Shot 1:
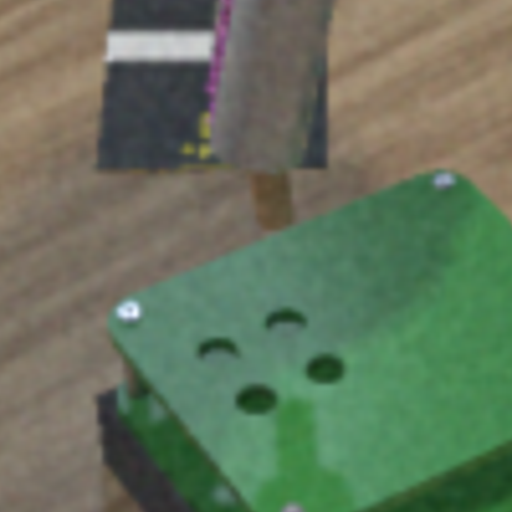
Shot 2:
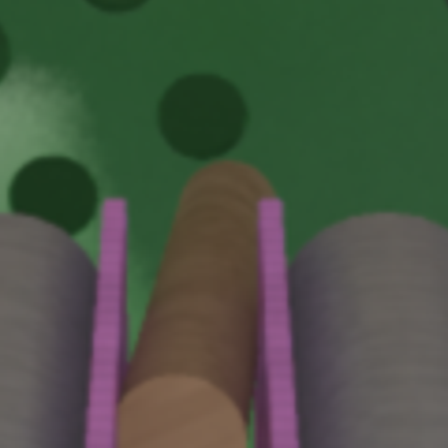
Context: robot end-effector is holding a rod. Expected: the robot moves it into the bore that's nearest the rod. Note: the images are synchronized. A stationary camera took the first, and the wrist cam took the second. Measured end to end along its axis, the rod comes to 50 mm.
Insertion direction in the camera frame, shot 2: [0.02, -0.39, 0.92]
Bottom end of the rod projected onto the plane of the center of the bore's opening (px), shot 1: [281, 316]
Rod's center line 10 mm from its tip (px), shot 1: [269, 181]
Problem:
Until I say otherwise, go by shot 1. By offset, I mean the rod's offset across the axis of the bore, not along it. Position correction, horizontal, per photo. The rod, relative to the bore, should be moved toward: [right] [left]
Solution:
Right
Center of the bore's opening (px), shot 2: [202, 118]
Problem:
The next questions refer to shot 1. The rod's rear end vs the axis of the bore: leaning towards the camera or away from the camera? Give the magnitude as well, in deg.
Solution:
Towards, 4.0°
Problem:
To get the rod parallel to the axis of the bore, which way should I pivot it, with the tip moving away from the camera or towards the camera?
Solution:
Towards
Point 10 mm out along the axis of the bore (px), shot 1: [283, 286]
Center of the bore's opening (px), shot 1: [285, 322]
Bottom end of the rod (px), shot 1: [275, 217]
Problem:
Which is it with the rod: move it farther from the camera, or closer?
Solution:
Move it closer to the camera, 2 mm.
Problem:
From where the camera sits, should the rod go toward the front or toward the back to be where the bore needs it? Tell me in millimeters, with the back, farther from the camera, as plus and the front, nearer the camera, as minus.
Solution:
-2 mm
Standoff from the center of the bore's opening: 27 mm
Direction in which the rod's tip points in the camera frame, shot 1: [0.04, 0.63, 0.78]
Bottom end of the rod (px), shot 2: [228, 208]
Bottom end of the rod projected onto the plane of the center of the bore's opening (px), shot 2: [223, 110]
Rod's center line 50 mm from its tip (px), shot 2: [178, 438]
